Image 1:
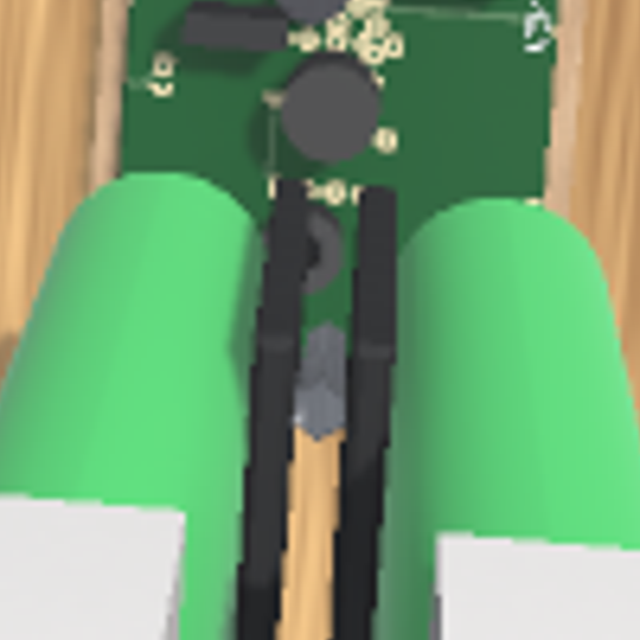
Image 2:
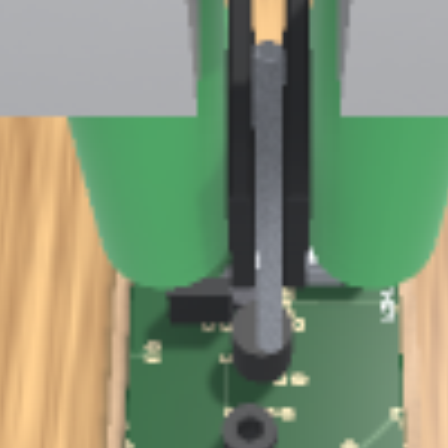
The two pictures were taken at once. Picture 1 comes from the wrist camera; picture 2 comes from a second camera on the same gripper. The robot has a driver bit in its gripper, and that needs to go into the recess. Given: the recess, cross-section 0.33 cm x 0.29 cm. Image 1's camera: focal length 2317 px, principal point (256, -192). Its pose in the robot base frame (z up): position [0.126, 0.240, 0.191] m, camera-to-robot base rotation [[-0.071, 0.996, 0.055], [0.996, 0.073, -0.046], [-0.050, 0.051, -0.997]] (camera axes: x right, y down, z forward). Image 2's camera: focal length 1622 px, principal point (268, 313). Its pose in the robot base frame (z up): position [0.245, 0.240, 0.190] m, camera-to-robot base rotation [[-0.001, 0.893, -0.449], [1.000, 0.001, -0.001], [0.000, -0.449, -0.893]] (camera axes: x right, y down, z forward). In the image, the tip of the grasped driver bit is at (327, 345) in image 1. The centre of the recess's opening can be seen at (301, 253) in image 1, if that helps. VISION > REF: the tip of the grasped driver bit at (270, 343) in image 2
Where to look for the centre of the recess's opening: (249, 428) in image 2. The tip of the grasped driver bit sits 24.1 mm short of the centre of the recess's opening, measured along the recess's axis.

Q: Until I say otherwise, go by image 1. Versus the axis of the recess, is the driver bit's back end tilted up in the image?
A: yes

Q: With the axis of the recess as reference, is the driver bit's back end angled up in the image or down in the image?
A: up

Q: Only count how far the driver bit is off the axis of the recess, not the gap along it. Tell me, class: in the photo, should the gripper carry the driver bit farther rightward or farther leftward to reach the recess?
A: It should carry it farther leftward.

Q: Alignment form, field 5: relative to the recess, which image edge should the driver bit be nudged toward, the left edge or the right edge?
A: Left edge

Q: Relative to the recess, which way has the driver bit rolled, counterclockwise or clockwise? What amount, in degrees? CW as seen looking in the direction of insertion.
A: Hard to tell from this view: somewhere between 10° clockwise and 29° counterclockwise. A closer look or another angle would help.

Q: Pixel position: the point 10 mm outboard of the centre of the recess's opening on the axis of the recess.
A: (297, 286)

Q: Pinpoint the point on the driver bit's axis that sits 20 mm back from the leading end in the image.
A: (323, 371)

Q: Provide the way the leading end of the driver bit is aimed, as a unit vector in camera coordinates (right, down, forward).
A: [0.04, 0.15, 0.99]

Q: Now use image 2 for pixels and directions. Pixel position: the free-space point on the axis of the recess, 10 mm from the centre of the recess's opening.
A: (248, 395)

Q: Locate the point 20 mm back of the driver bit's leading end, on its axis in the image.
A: (269, 218)

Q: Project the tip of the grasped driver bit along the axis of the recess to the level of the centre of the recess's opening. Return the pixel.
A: (270, 430)

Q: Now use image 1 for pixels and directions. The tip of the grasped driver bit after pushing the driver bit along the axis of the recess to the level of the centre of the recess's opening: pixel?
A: (333, 258)
